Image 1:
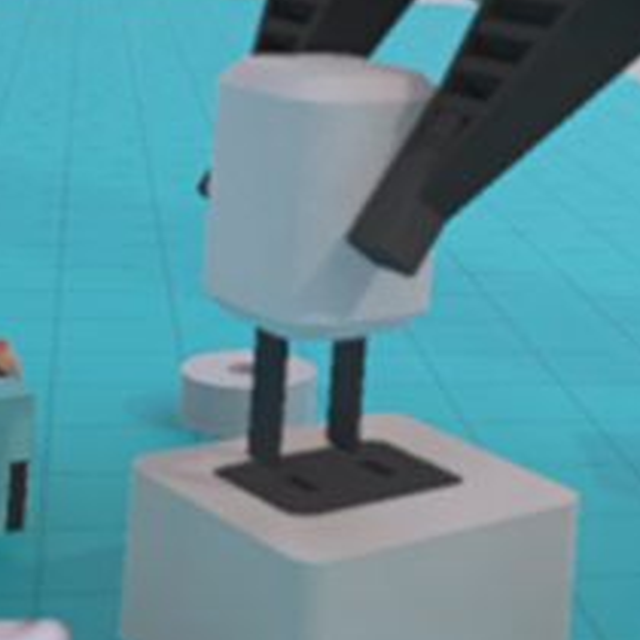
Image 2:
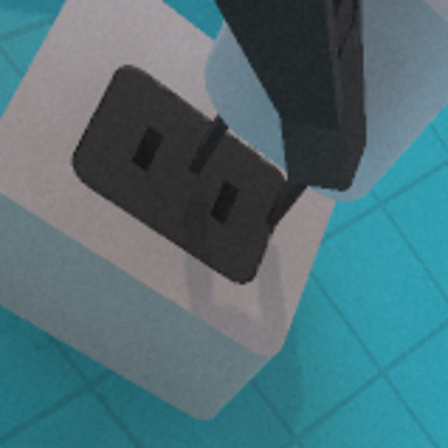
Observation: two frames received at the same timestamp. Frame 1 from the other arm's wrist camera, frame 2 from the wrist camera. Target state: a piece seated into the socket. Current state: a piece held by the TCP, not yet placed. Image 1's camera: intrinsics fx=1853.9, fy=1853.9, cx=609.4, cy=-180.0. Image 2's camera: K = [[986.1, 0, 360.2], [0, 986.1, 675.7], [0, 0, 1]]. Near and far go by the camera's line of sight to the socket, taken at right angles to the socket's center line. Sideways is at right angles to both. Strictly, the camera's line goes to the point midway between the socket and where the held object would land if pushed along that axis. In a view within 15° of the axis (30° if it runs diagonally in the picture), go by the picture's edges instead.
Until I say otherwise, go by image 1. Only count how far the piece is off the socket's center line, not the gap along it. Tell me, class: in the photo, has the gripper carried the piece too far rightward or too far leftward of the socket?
It has carried it too far leftward.

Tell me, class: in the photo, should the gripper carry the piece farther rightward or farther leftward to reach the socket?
It should carry it farther rightward.

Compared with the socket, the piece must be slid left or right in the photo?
Right

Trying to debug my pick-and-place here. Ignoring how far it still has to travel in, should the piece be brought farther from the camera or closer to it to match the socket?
Farther
